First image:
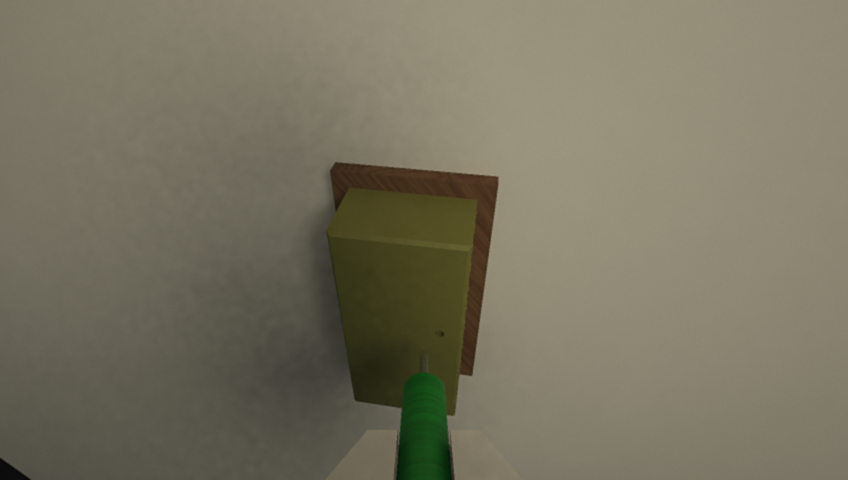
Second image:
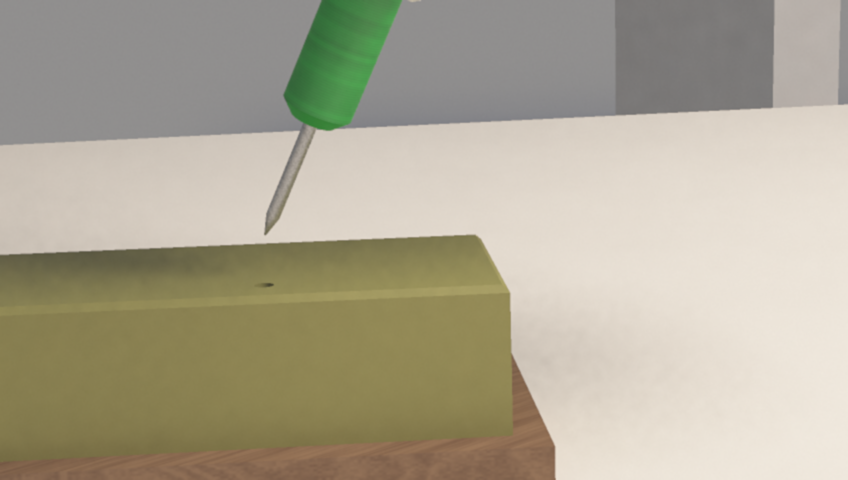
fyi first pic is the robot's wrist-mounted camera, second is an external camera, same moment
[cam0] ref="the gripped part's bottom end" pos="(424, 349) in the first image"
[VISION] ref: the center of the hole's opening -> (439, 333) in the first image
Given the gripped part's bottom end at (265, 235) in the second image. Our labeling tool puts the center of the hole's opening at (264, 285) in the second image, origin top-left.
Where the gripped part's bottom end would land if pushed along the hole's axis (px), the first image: (427, 331)
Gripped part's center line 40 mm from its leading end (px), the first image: (424, 446)

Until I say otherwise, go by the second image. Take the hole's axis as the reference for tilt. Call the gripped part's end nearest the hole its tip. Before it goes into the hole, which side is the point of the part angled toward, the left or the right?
It's angled toward the left.

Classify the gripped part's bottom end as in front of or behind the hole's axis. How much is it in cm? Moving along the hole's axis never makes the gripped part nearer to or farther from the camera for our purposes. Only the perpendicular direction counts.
Behind, 0.37 cm
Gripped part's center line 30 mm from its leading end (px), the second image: (341, 49)

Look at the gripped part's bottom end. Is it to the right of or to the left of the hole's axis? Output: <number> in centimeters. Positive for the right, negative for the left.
+0.05
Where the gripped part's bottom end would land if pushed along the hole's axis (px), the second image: (267, 279)

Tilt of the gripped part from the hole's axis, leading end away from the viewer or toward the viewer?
Away

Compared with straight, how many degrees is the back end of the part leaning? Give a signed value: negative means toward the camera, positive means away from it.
-10°
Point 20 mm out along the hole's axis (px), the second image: (257, 149)
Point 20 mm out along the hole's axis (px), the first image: (430, 391)

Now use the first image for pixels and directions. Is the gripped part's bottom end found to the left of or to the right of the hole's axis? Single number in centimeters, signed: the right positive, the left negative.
-0.38

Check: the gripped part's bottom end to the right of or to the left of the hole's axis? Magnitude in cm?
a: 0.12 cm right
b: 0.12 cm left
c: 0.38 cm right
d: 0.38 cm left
d
